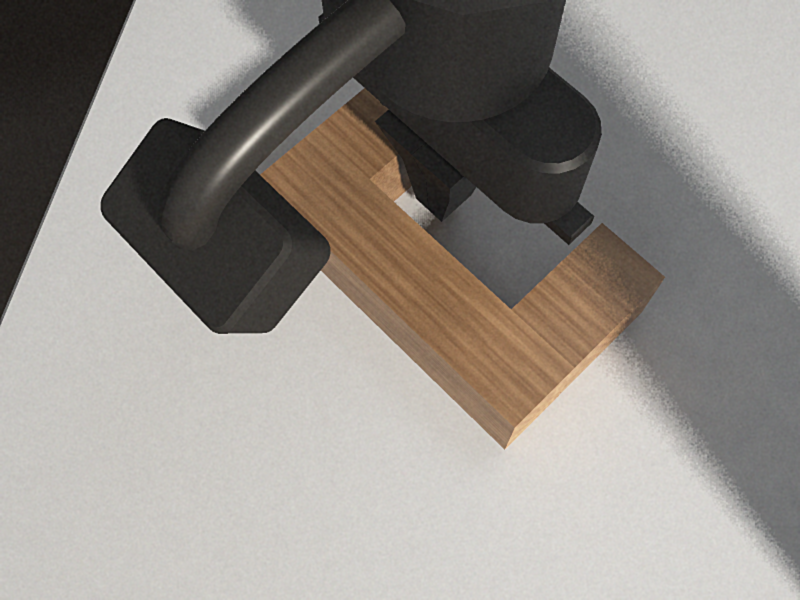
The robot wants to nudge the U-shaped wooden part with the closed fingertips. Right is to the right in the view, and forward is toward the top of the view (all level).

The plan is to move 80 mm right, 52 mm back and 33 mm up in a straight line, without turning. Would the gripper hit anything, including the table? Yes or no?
Yes
